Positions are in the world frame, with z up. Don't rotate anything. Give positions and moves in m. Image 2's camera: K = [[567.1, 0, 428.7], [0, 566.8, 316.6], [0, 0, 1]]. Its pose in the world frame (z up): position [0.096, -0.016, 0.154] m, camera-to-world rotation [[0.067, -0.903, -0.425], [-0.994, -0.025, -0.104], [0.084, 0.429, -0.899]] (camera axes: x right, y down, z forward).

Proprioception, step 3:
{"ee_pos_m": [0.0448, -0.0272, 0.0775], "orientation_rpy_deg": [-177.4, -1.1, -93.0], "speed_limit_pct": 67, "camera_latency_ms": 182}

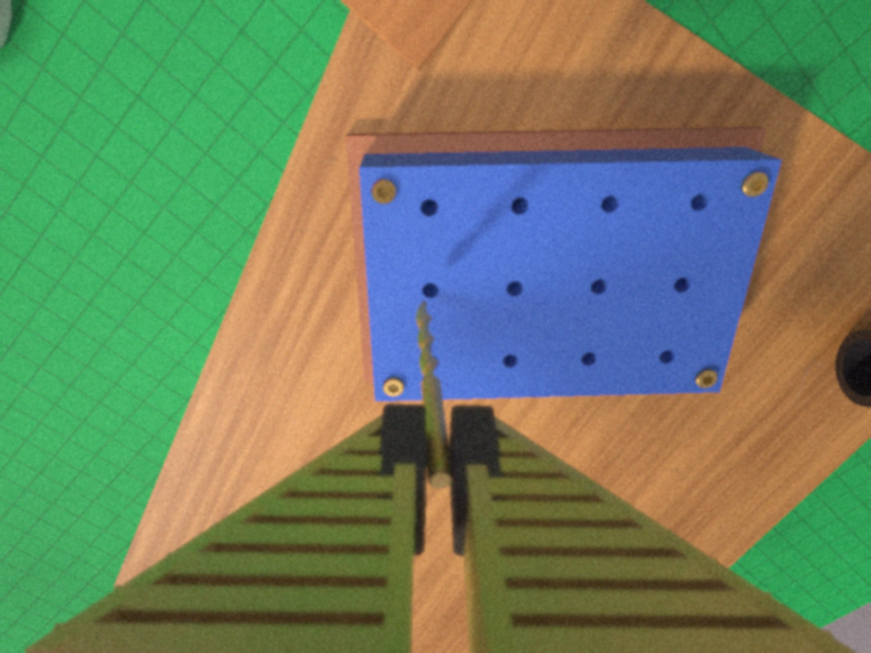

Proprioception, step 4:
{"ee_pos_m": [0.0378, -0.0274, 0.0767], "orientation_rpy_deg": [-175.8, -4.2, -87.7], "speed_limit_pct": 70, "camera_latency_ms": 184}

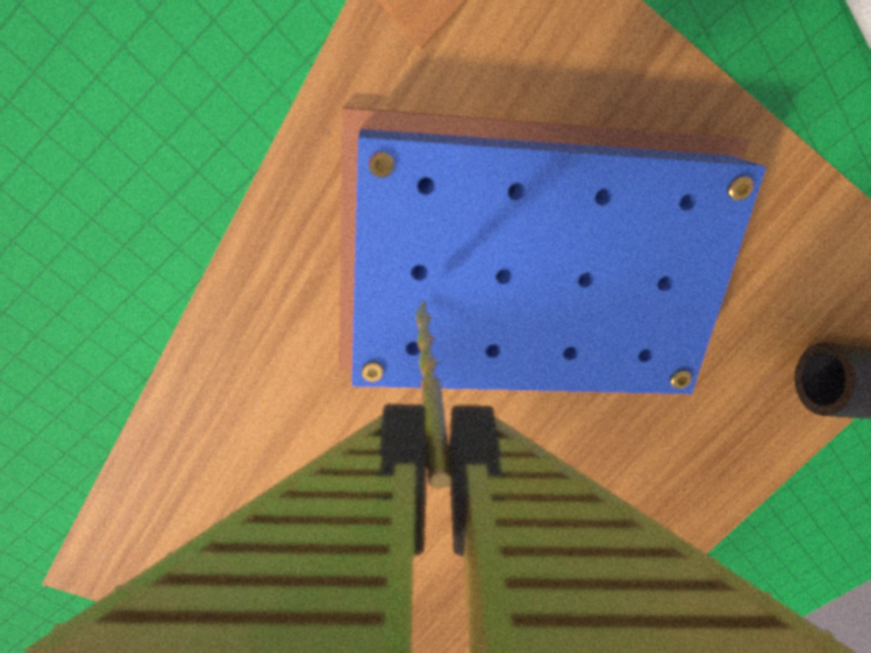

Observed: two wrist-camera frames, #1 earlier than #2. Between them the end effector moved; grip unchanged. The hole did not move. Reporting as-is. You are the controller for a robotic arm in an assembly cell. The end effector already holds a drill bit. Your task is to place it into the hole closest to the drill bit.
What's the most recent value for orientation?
[-175.8, -4.2, -87.7]
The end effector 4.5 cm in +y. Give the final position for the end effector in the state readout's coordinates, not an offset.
[0.0378, 0.0176, 0.0767]
